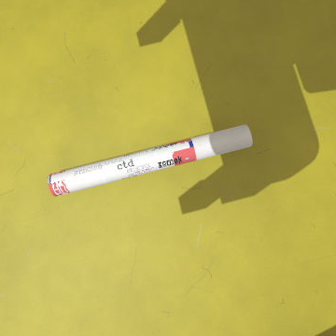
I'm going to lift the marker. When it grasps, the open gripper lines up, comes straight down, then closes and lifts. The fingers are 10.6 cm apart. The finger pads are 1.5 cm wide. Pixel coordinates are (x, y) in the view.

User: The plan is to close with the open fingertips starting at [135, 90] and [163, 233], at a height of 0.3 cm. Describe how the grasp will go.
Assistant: It's held firmly, and lifts cleanly.
